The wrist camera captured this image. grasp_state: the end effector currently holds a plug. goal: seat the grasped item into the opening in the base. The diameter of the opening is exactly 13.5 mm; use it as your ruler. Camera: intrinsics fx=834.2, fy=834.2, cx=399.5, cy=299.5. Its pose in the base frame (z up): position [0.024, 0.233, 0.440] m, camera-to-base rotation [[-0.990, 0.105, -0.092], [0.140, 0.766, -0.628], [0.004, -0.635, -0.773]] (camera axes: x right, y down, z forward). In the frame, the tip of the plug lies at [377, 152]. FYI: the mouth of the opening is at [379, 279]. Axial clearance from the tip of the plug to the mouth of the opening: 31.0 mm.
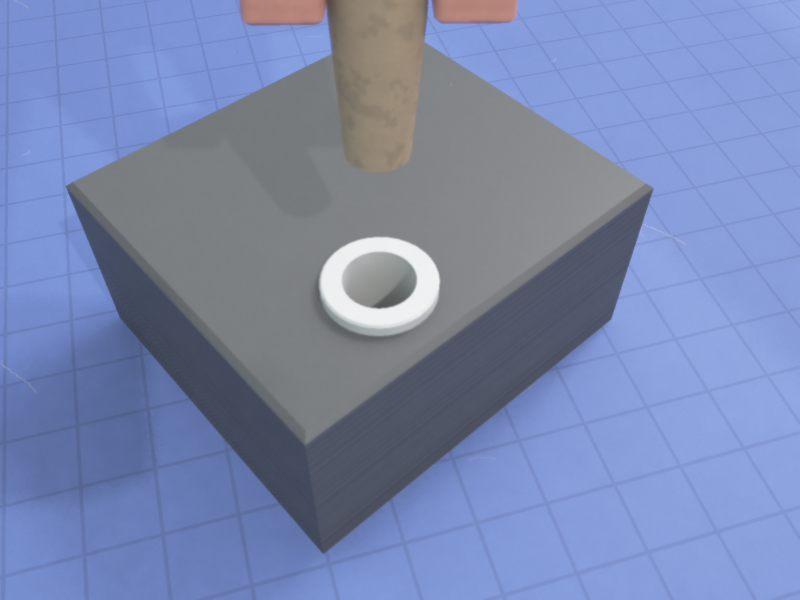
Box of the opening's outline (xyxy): [341, 251, 417, 308]
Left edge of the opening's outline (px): [341, 280]
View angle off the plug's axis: 56°
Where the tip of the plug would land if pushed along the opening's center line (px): [380, 288]
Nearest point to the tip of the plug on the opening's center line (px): [376, 143]
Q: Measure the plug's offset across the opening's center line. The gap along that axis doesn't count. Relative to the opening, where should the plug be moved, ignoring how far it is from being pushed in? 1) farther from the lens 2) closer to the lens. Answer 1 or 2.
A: 1
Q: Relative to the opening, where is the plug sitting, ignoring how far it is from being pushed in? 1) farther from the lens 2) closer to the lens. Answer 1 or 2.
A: 2
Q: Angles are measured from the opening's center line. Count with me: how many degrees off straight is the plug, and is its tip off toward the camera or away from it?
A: 7 degrees, toward the camera.
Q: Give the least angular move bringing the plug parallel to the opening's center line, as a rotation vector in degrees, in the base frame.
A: [-7, 2, 0]
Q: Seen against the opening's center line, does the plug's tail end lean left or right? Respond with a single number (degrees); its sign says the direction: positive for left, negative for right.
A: -1
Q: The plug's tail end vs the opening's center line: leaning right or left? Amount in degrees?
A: Right, 1°
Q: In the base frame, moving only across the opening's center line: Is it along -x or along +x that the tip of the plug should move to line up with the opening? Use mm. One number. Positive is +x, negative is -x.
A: 0
